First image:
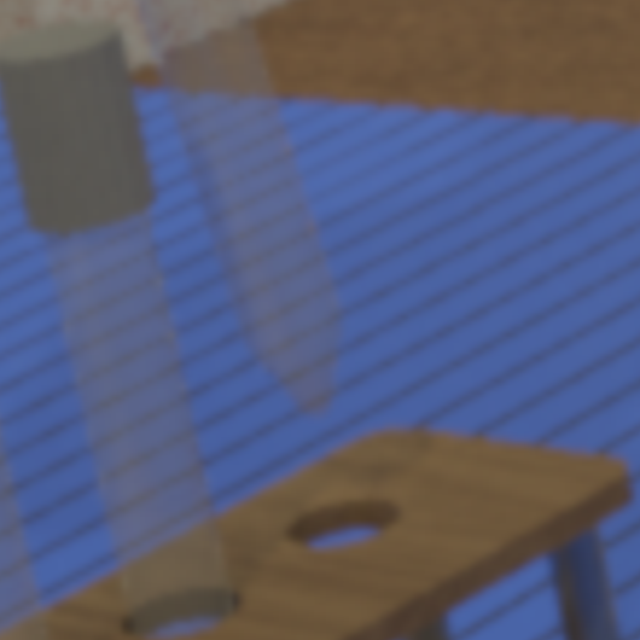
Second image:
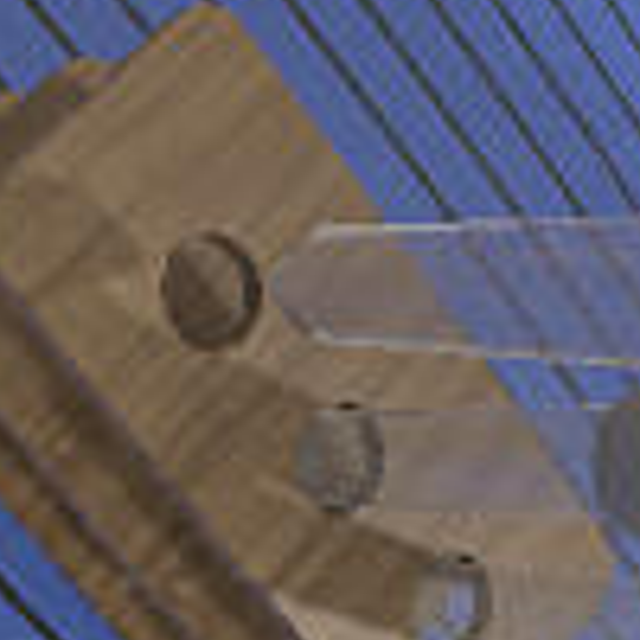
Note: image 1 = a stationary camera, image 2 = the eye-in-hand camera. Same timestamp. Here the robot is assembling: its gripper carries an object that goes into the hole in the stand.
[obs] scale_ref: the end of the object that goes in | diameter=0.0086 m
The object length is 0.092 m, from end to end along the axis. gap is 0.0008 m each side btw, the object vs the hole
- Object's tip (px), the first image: [319, 412]
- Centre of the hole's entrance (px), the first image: [343, 522]
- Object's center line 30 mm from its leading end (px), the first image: [218, 88]
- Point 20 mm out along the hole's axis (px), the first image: [298, 309]
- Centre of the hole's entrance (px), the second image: [212, 292]
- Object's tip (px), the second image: [278, 283]
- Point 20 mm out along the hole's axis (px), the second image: [355, 272]
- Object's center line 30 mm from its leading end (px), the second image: [518, 289]
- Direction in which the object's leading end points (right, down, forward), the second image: [-0.41, -0.01, 0.91]
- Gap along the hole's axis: 10.3 mm
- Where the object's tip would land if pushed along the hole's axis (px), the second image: [210, 293]
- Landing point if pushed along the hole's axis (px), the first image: [342, 521]
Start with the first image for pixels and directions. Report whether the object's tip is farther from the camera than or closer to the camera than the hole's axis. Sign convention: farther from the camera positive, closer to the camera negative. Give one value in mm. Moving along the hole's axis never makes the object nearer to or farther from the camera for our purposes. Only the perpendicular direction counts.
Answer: 0.2
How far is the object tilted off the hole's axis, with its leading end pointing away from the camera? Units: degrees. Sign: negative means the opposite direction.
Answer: -4
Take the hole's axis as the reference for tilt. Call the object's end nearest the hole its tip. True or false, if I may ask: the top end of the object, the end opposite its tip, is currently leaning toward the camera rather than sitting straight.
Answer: False
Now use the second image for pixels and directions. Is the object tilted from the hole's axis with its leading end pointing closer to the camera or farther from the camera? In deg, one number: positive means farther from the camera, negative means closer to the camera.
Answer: 5
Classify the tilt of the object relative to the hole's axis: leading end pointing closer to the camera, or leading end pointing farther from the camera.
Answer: Farther
